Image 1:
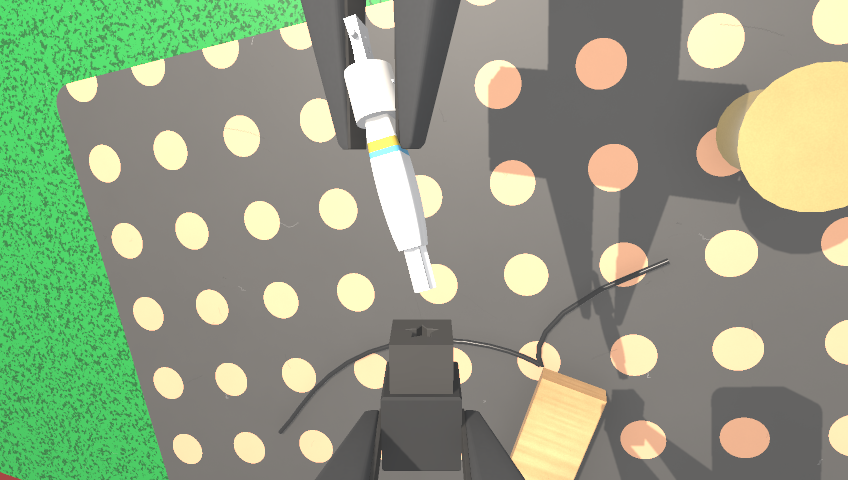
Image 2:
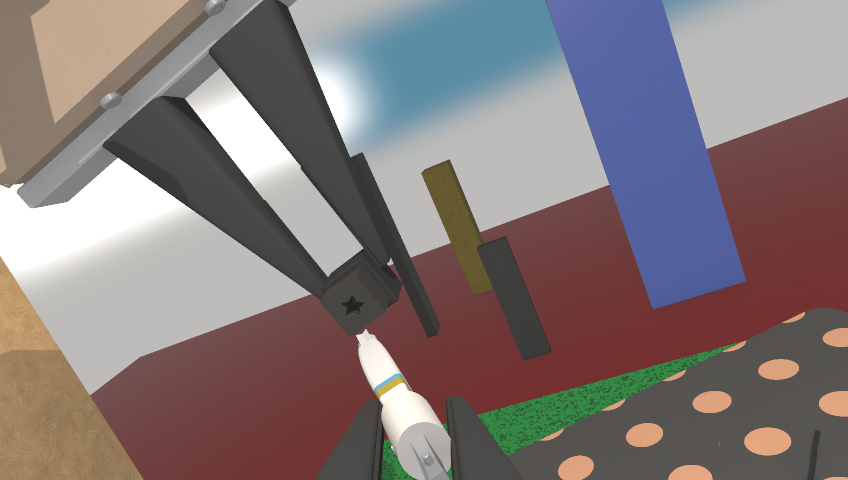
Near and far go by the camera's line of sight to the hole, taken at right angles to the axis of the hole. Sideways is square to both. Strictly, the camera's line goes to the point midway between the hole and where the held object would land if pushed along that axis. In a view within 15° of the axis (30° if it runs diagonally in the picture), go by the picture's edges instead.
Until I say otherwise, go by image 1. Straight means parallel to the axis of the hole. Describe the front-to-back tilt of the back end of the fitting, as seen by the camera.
Leaning away from the camera
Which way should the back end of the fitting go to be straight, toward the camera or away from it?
Toward the camera, by 17°.
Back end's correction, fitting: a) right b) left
a
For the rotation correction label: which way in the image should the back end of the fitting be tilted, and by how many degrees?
Right, 14°
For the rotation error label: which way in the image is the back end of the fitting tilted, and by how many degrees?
Left, 14°
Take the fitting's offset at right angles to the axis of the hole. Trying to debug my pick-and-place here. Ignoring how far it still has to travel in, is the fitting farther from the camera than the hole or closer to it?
Farther
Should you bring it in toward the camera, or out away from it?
In toward the camera
